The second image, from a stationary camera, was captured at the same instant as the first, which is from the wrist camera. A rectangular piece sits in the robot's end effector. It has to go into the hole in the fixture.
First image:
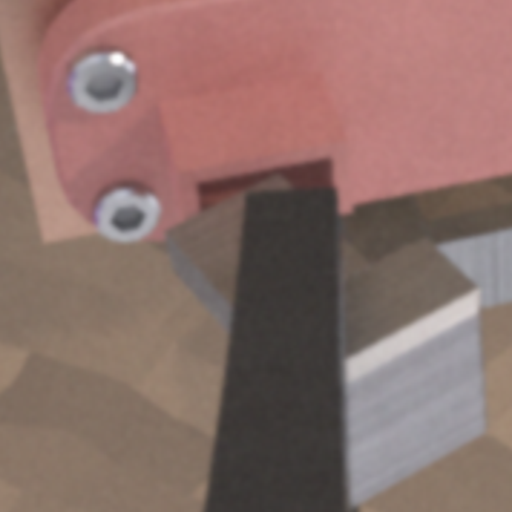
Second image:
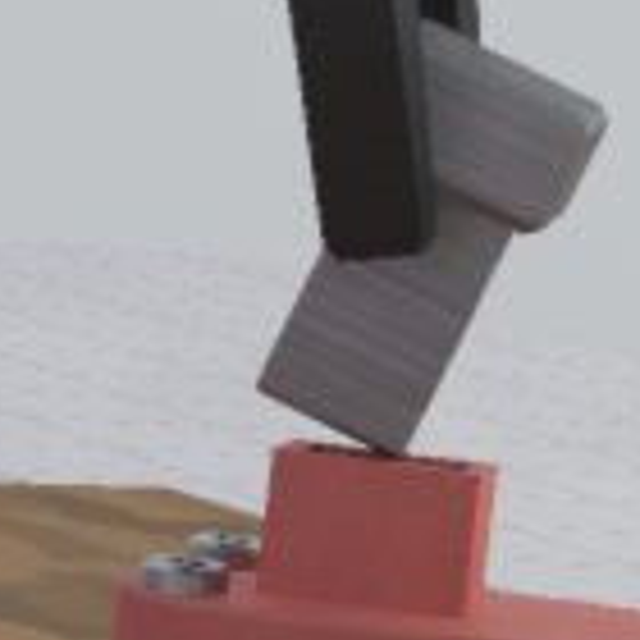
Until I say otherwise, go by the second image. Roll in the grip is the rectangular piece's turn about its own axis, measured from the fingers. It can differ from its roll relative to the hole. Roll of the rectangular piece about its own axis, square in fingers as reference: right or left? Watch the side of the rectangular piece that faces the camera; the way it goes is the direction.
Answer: Right
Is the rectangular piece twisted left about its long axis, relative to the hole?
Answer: No
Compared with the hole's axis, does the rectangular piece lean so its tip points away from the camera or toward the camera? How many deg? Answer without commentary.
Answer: Away, 4 degrees
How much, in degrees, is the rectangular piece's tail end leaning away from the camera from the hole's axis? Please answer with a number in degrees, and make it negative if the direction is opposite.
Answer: -4
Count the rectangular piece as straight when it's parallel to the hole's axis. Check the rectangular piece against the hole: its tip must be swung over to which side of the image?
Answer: Right
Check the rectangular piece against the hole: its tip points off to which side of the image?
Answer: Left
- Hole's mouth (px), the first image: [267, 192]
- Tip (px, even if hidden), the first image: [222, 218]
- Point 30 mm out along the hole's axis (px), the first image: [347, 440]
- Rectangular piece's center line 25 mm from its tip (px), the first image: [386, 393]
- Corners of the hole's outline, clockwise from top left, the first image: [195, 182], [332, 156], [336, 202], [202, 228]
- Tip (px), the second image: [329, 422]
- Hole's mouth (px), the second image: [386, 456]
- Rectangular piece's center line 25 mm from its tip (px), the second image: [486, 103]
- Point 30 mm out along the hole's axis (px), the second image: [437, 31]
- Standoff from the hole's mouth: 0.19 cm
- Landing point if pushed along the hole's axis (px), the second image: [326, 449]
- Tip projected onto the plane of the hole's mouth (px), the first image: [218, 204]
